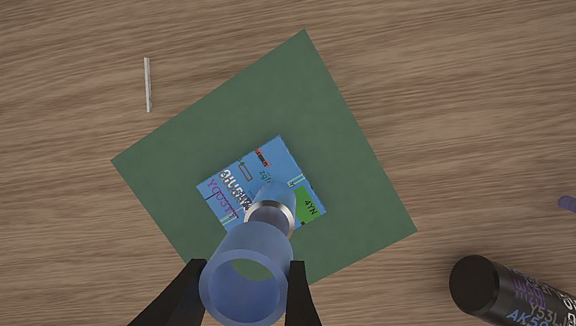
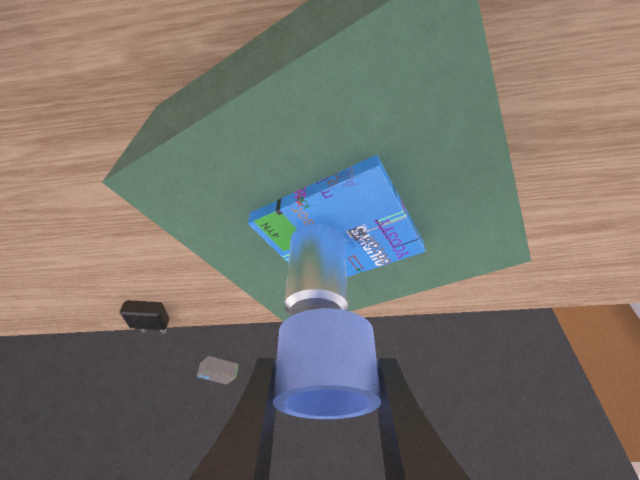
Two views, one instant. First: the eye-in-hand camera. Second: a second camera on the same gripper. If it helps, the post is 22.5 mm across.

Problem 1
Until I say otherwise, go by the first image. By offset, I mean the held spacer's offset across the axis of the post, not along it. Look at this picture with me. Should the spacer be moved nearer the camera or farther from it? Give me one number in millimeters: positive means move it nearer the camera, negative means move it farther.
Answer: +7.8 mm
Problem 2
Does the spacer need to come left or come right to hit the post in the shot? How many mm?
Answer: Right, 1.0 mm
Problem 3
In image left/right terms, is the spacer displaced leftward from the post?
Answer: Yes
